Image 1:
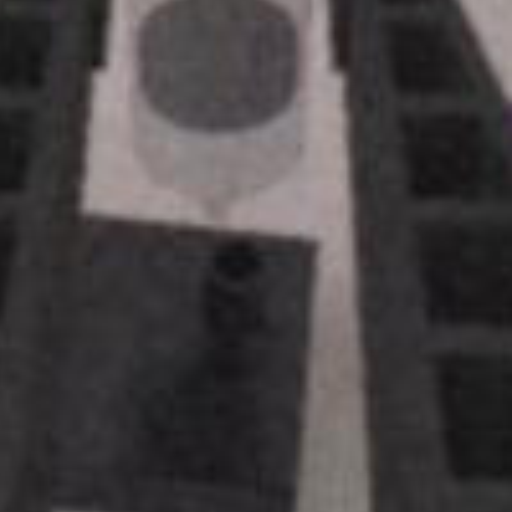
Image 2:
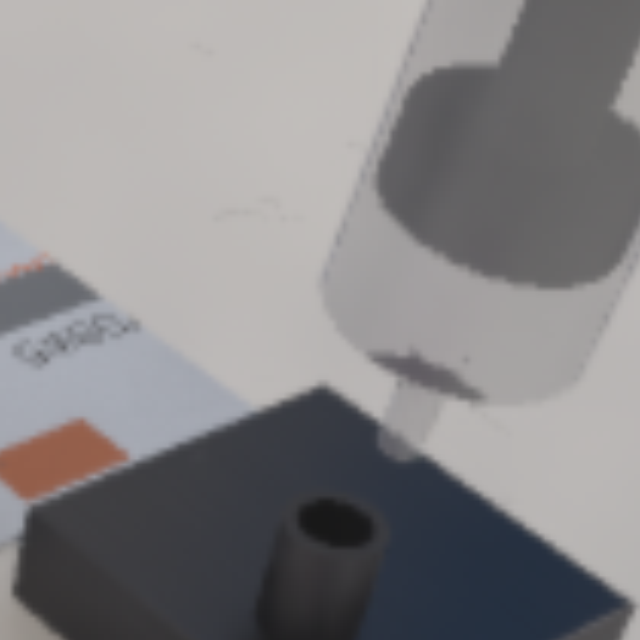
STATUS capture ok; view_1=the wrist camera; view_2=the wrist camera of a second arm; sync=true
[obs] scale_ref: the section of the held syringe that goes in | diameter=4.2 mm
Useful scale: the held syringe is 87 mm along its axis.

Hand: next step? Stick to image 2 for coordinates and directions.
Tilt the held syringe's back end 5° to the left, pivoting on its tip. Move the held syringe 0.3 cm to the left and 0.2 cm nearer to the camera. Then slide it straight in.

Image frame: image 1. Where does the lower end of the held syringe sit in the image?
(216, 212)

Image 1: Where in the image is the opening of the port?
(238, 260)

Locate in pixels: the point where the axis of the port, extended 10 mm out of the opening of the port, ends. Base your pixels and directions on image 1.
(242, 207)

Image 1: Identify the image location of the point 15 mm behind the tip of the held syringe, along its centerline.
(218, 119)

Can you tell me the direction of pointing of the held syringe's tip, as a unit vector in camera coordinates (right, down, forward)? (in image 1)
[-0.02, 0.84, 0.54]

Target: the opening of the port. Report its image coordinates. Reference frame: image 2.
(335, 523)

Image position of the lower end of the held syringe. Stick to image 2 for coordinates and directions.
(396, 446)

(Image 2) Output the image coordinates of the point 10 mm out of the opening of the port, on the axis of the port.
(367, 419)

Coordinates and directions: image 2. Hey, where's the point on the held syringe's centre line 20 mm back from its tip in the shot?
(493, 226)

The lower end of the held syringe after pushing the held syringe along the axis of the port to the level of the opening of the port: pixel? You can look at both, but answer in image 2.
(373, 519)

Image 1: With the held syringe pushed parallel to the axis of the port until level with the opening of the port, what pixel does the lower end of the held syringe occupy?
(214, 249)

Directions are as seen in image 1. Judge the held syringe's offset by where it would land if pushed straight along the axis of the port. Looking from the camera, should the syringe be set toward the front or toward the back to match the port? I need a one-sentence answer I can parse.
It should be set toward the front.

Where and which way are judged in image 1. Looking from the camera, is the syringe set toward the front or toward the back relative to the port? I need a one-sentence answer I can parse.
It is set toward the back.

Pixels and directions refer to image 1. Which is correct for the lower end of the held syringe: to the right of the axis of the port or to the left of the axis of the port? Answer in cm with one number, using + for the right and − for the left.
-0.3

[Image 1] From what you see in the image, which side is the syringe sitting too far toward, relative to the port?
The left
